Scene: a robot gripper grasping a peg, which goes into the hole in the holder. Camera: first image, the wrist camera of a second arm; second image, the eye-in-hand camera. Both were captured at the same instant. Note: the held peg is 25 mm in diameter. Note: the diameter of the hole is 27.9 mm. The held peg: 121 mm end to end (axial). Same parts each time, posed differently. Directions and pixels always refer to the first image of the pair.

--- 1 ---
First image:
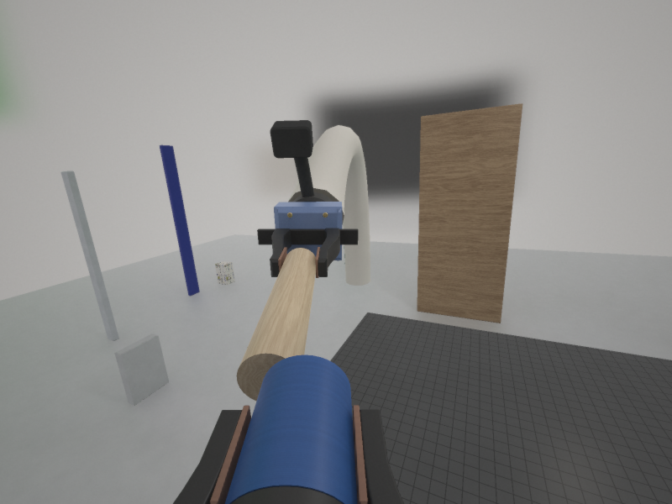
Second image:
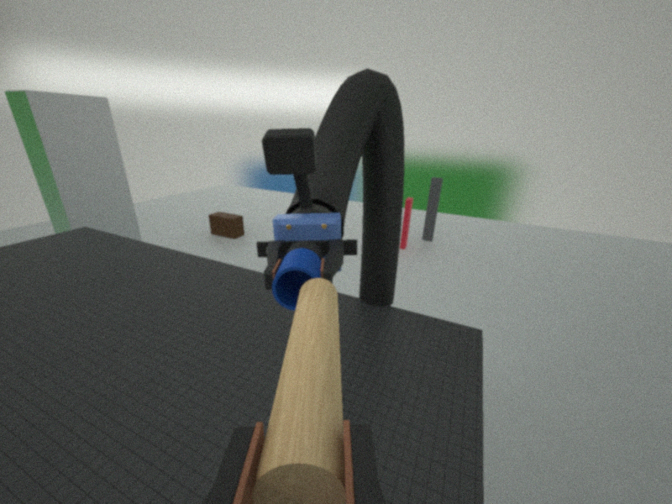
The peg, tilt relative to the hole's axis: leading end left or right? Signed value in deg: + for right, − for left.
0
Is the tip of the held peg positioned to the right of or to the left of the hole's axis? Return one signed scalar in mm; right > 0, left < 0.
-14.9
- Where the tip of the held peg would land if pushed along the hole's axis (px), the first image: x=264, y=394
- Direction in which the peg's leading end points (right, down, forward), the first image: [0.00, 0.34, -0.94]
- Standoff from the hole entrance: 7.4 mm

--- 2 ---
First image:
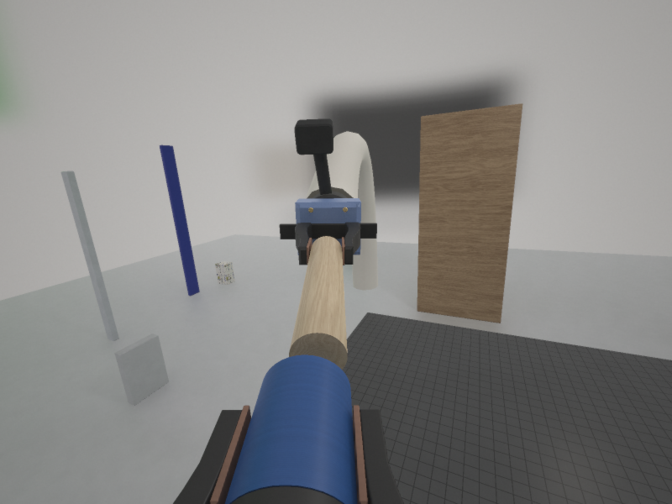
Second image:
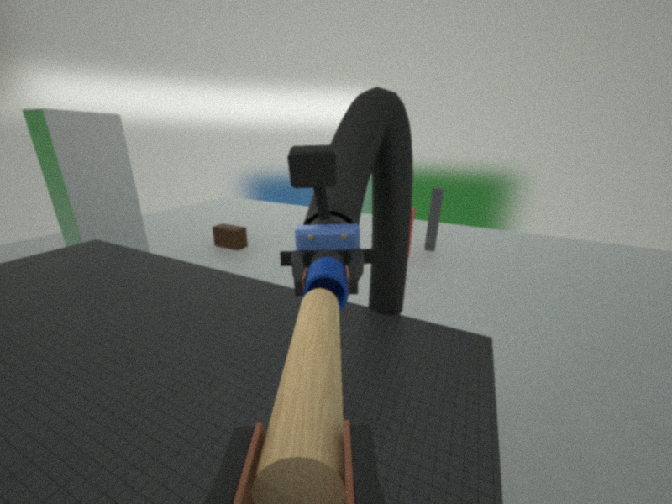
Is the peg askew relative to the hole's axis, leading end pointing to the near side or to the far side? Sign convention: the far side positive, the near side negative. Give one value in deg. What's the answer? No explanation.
2
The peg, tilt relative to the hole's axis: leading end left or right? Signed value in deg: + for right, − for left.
0
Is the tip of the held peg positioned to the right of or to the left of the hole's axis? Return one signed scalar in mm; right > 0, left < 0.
3.3
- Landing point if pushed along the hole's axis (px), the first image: x=315, y=390
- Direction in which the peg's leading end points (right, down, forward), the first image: [0.00, 0.38, -0.93]
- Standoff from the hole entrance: 18.3 mm

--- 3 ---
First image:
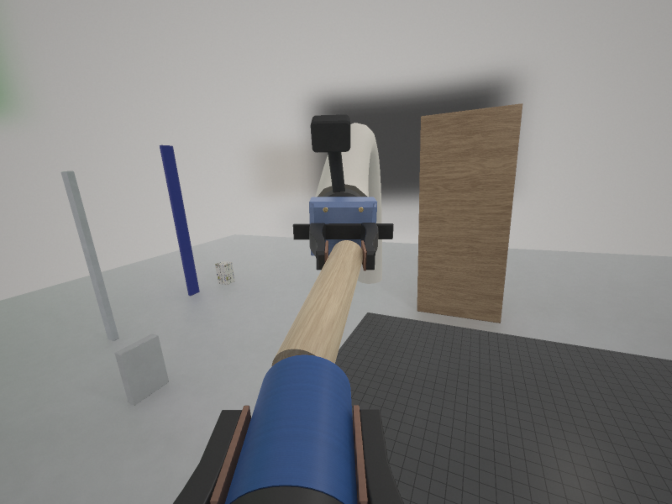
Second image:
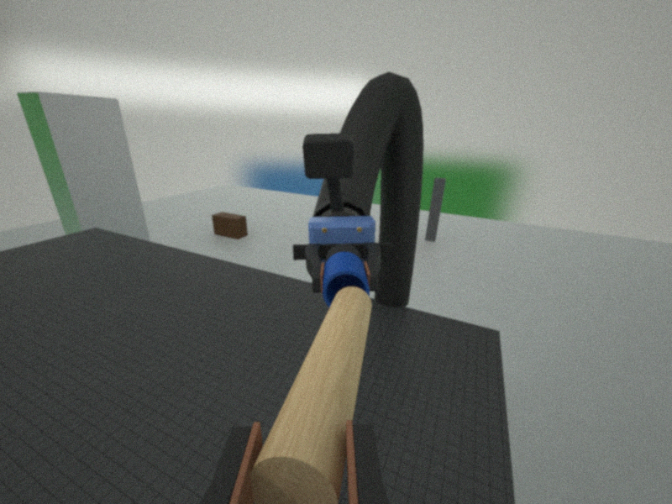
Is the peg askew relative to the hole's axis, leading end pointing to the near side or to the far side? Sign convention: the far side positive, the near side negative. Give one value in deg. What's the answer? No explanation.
5
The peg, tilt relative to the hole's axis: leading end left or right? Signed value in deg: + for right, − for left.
-11
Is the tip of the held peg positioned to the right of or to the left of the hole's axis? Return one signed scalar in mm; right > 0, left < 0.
-3.2
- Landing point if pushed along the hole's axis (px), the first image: x=296, y=397
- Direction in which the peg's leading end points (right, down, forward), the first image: [-0.19, 0.39, -0.90]
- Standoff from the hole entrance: 12.2 mm

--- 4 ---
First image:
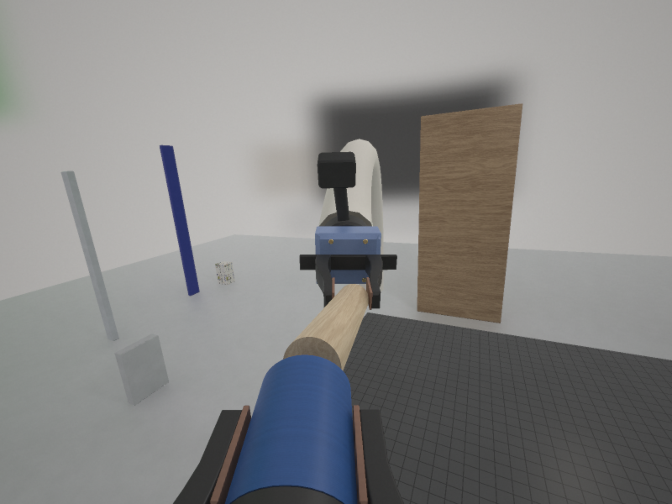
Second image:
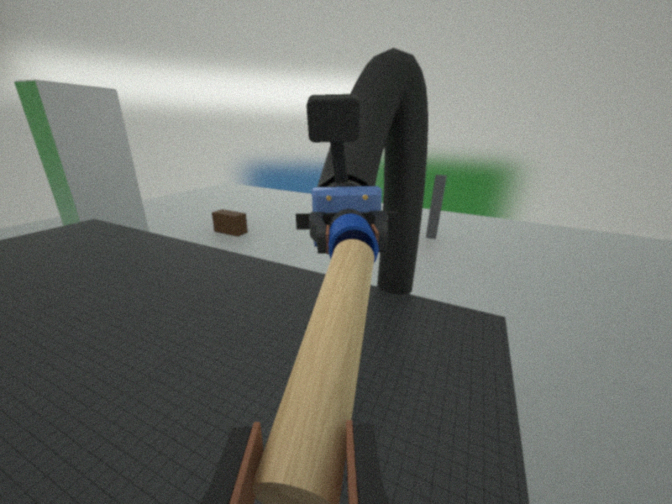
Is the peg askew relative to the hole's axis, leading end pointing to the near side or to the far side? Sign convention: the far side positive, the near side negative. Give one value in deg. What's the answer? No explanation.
-14
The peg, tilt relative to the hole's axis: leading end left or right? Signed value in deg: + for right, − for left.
-13
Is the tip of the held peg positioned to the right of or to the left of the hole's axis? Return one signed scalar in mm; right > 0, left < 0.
0.9
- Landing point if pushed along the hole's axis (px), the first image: x=308, y=391
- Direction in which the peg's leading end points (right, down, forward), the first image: [-0.20, 0.07, -0.98]
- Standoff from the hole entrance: 13.0 mm
